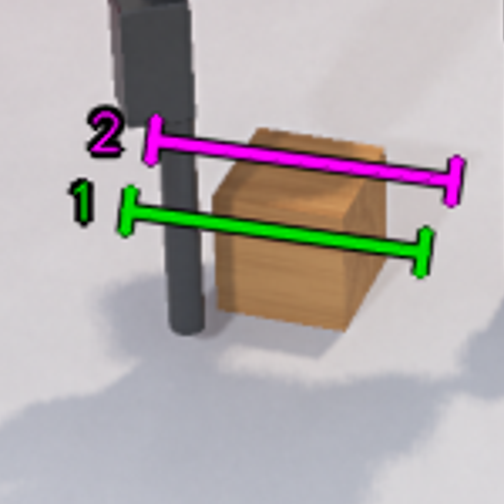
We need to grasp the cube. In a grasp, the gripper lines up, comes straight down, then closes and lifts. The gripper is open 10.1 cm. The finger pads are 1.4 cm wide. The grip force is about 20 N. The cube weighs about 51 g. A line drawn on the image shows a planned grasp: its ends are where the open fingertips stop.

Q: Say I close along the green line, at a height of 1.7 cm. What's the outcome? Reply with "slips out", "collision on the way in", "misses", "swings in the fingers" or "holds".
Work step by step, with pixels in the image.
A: Open fingertips: (127, 210) and (423, 252)
Way in: clear.
The fingers overlap it by 2.7 cm from their tips.
Width at the pads: 4.3 cm
Once gripped, the pads press on it head-on.
Weight: about 51 g
Center of mass: (301, 228), 0.3 cm horizontally from the middle of where it's gripped
The pads can hold that.
Answer: holds
